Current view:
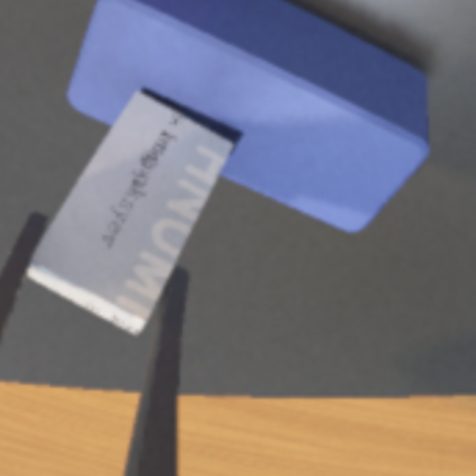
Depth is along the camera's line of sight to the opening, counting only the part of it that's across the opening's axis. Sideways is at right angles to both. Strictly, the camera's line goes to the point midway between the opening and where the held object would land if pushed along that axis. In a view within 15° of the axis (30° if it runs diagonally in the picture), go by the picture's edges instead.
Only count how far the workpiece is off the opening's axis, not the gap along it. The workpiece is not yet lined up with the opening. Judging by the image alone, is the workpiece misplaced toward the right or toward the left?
Toward the left
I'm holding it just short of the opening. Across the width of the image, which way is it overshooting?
To the left.
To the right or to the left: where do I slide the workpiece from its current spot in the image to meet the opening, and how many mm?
To the right, 1.2 mm
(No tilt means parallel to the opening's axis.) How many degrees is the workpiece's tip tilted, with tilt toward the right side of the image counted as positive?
6°
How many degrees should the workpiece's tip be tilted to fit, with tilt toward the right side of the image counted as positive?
-6°
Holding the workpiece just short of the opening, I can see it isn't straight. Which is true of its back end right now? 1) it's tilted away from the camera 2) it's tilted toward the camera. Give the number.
1
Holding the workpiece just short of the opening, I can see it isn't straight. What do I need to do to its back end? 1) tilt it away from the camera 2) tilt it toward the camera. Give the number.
2
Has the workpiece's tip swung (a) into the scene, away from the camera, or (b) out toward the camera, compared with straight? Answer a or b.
b
